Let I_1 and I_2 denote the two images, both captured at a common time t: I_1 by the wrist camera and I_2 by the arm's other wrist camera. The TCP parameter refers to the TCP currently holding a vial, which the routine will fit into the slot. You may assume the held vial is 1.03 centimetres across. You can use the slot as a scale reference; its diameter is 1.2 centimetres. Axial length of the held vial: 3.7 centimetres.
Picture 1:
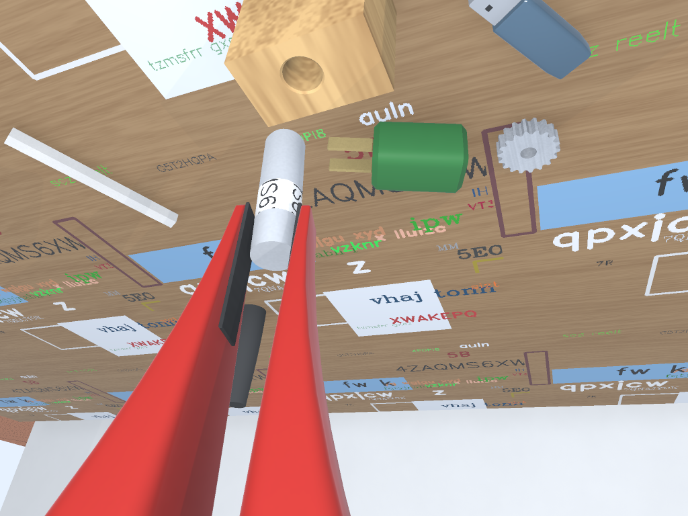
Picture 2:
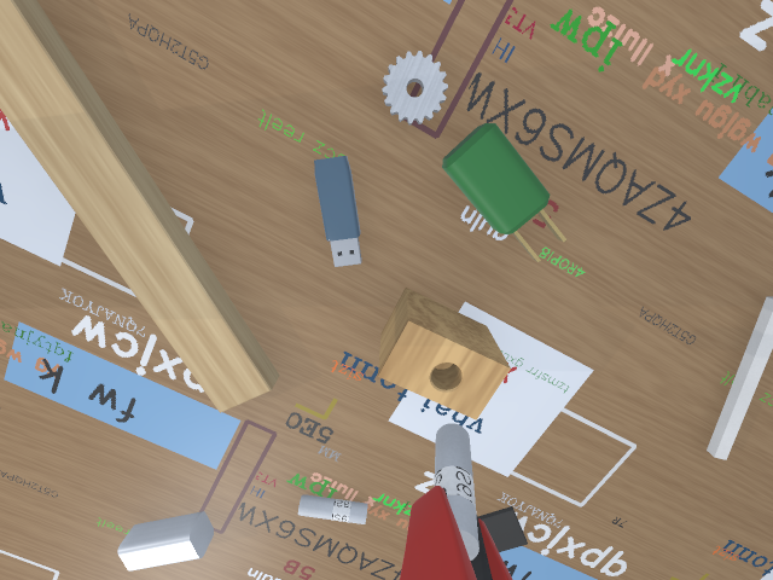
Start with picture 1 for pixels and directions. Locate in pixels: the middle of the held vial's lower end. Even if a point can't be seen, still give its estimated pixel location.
(285, 143)

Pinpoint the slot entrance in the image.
(302, 75)

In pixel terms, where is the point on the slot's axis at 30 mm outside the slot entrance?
(288, 150)

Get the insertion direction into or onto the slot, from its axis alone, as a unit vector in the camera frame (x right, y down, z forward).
[0.08, -0.85, 0.52]

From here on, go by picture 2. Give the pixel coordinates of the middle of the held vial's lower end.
(452, 435)

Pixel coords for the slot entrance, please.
(446, 377)

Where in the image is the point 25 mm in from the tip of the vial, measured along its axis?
(454, 501)

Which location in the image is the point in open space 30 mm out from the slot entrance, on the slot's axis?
(459, 427)

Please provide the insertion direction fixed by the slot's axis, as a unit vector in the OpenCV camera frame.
[0.02, -0.31, 0.95]

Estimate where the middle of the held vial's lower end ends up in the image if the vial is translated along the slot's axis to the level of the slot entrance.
(441, 382)

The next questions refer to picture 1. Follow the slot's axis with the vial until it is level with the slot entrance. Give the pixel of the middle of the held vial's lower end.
(299, 66)

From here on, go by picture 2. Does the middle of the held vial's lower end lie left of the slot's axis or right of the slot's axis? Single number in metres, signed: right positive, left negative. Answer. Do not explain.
-0.0026

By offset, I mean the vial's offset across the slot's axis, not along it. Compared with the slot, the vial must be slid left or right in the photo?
Right

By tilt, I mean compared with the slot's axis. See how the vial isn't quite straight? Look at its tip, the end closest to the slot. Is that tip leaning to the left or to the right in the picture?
Right

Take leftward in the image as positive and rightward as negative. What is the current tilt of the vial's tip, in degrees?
-6.8°

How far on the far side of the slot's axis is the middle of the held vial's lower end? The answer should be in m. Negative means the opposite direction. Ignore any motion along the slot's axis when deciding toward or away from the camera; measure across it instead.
0.0018
